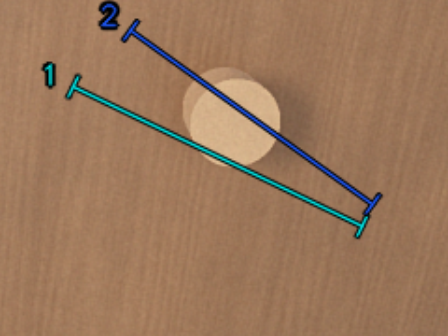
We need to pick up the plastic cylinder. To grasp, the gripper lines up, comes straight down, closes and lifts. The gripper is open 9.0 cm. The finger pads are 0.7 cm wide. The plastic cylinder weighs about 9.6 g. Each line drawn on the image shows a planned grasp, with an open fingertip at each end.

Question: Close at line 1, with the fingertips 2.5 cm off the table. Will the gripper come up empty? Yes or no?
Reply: Yes
